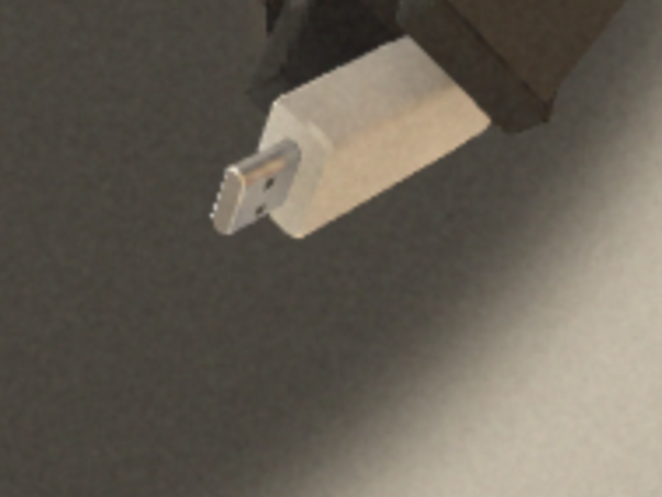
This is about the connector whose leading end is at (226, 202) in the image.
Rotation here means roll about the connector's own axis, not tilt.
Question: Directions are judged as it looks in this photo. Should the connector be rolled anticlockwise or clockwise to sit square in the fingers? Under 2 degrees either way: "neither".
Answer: Clockwise

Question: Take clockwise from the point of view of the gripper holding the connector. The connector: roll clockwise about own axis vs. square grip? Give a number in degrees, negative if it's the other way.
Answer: 31

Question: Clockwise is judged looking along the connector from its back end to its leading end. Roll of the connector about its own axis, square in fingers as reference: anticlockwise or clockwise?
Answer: Clockwise

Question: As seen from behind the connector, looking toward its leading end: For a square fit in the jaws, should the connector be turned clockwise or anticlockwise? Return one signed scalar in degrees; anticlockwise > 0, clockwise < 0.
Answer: 31
